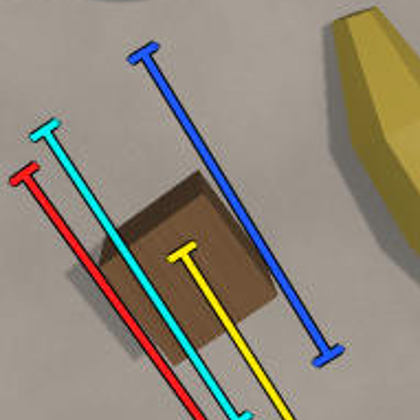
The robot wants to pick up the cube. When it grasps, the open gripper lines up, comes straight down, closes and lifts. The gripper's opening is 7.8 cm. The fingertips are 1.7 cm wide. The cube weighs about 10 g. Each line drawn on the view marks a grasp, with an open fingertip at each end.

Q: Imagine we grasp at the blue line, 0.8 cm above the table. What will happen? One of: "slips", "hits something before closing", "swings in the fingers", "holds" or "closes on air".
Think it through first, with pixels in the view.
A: Open fingertips: [143, 53] and [328, 355]
Way in: clear.
The fingers overlap it by 1.8 cm from their tips.
Width at the pads: 2.6 cm
Once gripped, the pads press on it head-on.
Weight: about 10 g
Center of mass: [186, 264], 1.1 cm horizontally from the middle of where it's gripped
The pads can hold that.
Answer: holds
